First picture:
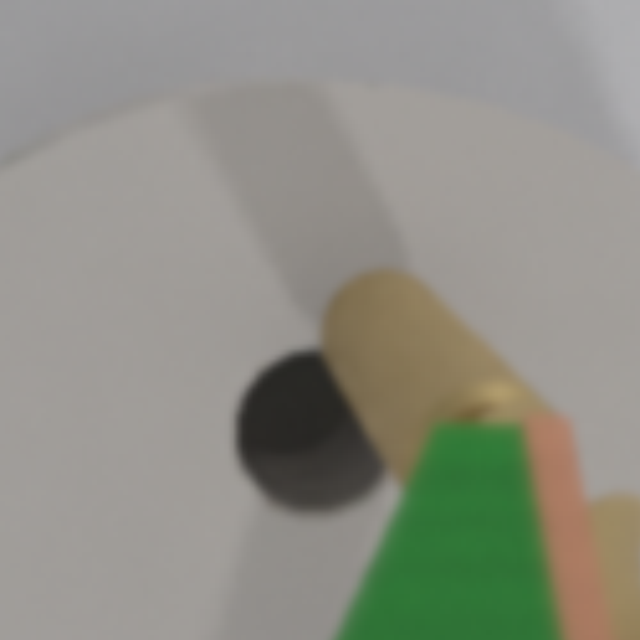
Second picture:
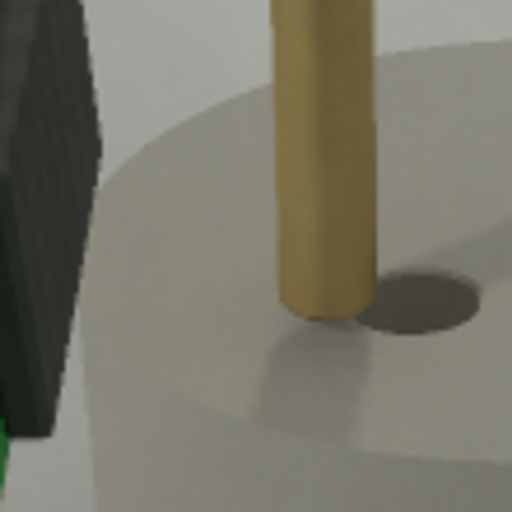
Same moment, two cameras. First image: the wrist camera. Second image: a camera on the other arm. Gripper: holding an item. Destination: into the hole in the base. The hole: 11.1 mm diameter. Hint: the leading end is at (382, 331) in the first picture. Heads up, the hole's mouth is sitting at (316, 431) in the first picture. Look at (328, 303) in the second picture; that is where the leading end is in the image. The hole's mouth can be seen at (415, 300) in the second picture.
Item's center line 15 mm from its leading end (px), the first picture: (411, 369)
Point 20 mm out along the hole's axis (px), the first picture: (351, 483)
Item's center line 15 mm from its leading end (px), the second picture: (325, 138)
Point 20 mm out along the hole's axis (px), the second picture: (406, 84)
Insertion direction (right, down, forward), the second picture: [0.03, 0.94, 0.34]
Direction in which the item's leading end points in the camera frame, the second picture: [0.00, 0.95, 0.31]
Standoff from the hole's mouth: 1.8 mm
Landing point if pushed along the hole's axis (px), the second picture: (329, 322)
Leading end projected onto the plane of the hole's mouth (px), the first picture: (378, 328)
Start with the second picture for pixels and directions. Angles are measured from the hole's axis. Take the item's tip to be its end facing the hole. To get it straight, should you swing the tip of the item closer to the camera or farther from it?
farther
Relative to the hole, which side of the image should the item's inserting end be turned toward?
Right
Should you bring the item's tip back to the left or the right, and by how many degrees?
The right, 2°
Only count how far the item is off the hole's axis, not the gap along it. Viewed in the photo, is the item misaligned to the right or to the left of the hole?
Left
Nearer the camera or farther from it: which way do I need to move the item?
Farther from it.
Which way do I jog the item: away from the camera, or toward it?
away
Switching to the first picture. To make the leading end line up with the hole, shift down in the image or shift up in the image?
Down
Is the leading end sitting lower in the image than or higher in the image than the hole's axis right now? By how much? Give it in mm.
6.9 mm higher
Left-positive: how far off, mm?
-4.0 mm
